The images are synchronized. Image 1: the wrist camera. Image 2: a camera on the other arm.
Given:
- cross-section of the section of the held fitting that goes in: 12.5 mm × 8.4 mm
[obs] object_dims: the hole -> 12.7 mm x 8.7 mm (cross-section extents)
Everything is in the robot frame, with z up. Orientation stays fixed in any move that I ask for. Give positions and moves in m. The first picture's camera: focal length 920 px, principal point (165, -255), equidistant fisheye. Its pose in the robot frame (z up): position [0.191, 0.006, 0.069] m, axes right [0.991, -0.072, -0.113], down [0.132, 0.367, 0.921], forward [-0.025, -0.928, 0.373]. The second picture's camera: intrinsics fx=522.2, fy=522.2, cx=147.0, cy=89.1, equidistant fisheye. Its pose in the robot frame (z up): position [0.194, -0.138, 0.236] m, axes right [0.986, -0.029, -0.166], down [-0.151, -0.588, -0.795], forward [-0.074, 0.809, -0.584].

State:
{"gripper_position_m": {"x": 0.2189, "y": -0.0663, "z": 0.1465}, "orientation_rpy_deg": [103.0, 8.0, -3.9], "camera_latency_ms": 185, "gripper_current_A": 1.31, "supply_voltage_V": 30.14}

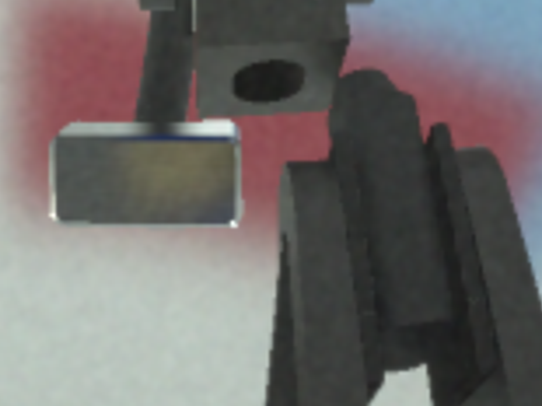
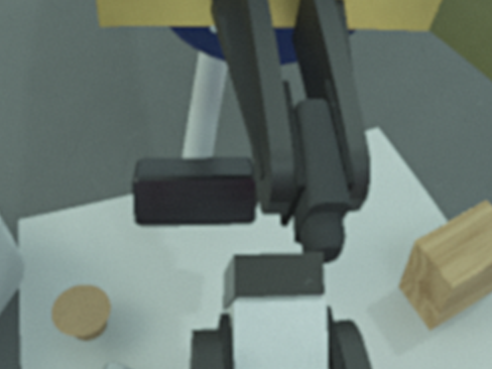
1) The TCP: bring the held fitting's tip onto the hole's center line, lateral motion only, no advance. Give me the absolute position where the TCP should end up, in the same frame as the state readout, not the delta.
{"x": 0.2074, "y": -0.0644, "z": 0.1460}
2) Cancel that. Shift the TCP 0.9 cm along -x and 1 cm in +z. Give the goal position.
{"x": 0.2099, "y": -0.0663, "z": 0.1565}
